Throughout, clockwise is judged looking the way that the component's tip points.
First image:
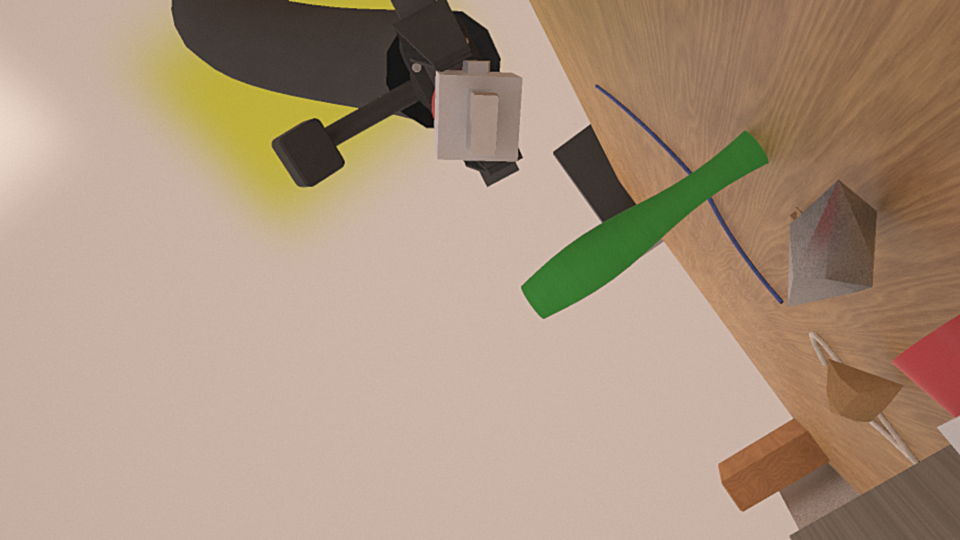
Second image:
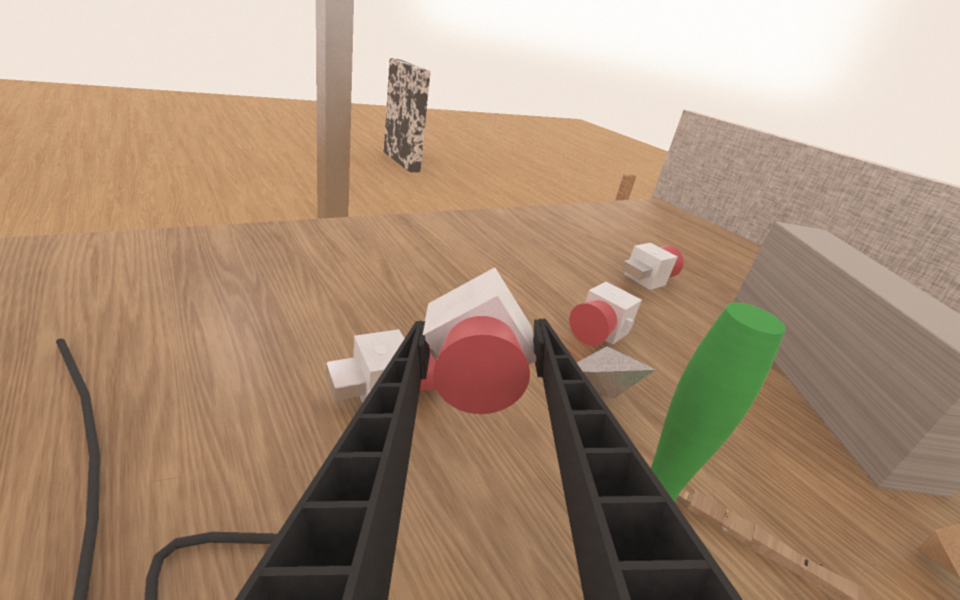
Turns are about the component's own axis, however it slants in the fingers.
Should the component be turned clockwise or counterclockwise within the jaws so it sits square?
Clockwise

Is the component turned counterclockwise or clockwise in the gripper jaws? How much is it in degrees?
Counterclockwise, 30°
